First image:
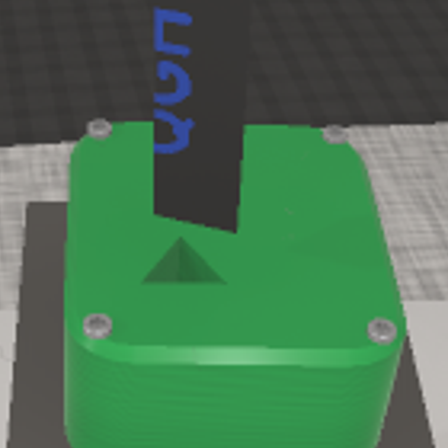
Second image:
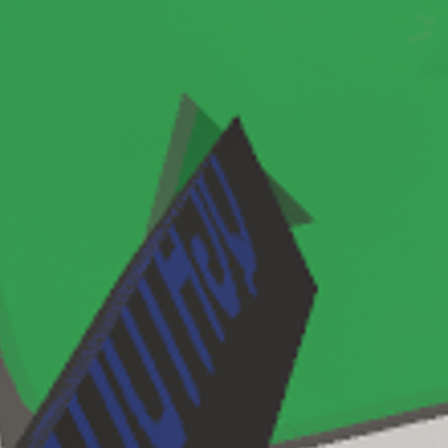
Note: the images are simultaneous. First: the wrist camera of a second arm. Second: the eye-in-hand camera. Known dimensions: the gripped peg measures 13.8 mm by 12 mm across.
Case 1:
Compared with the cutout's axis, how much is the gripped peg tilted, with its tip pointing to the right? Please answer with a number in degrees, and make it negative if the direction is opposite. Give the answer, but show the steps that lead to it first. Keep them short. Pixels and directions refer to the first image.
Tip at [202, 209]
30 mm back along its center line: [208, 46]
If it were straight, that would be at [214, 46]
The difference has a component of 5.6 px to the left
At about 6.92 px/mm, that's 5.6 / 6.92 = 0.8 mm
Its rear end leans asin(0.8 / 30) = 2° that way, so its tip points to the right
Answer: 2
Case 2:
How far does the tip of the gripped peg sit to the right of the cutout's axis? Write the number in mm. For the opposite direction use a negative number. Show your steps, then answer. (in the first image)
Tip at [202, 209], cutout at [182, 267]
Gap along the axis ≈ 12.0 mm
Pushed straight in, it lands at [197, 266]
Its miss has a component of 14.7 px to the right
Scale that way ≈ 6.04 px/mm
Offset = 14.7 / 6.04 = 2.4 mm
Answer: 2.4
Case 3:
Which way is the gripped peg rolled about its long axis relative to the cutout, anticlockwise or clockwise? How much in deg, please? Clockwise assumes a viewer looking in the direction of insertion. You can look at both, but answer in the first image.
clockwise, 20 degrees
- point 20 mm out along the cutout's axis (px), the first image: [189, 168]
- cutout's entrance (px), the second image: [211, 192]
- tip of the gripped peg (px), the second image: [226, 223]
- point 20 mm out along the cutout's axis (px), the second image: [179, 262]
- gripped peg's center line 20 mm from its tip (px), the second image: [185, 305]
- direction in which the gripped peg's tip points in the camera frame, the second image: [0.06, -0.13, 0.99]
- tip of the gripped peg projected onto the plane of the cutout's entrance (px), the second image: [242, 183]
